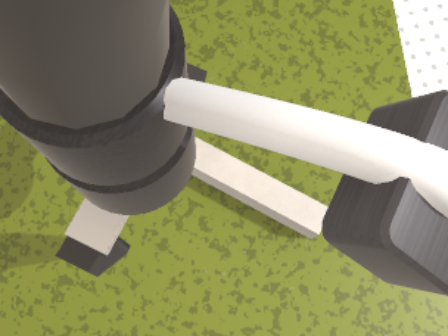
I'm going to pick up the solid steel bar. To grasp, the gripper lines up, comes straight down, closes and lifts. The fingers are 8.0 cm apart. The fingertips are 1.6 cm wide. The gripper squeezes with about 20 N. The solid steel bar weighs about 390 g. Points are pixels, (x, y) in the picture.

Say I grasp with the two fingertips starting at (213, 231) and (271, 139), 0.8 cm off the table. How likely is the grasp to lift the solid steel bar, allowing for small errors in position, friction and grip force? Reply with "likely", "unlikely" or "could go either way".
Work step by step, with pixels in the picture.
Way in: clear.
The fingers overlap it by 1.3 cm from their tips.
Width at the pads: 2.0 cm
Once gripped, the pads press on it head-on.
Weight: about 390 g
Center of mass: (243, 182), 0.0 cm horizontally from the middle of where it's gripped
The pads can hold that.
Answer: likely
